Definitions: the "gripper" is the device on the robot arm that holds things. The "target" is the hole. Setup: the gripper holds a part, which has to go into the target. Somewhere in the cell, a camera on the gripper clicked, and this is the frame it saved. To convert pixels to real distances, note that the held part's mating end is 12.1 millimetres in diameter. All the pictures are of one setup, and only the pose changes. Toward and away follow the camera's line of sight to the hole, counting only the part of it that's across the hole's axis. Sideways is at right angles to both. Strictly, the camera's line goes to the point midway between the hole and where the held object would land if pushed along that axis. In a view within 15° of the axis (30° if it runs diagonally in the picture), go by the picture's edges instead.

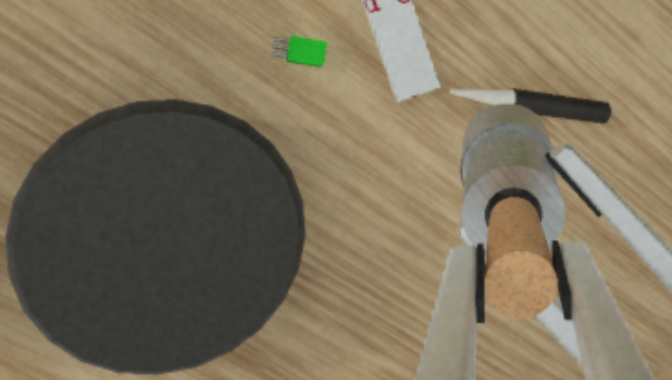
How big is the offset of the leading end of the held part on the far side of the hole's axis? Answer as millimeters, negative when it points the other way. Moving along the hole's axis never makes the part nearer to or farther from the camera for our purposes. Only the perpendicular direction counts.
0.0
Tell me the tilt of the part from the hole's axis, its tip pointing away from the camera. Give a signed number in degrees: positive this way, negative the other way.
0
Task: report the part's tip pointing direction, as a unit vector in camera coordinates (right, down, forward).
[-0.01, -0.23, 0.97]

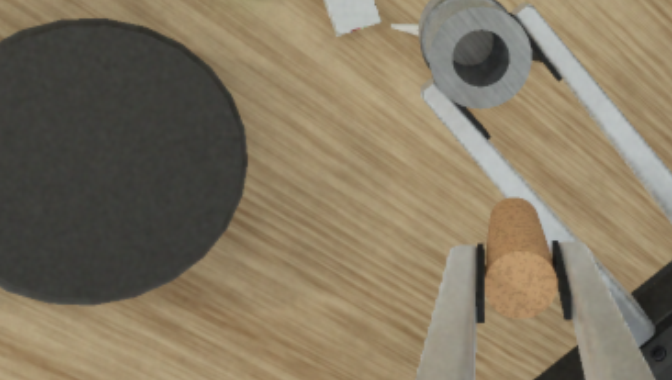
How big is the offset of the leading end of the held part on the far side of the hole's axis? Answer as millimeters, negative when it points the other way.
32.7
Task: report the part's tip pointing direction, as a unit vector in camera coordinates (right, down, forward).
[-0.01, -0.23, 0.97]
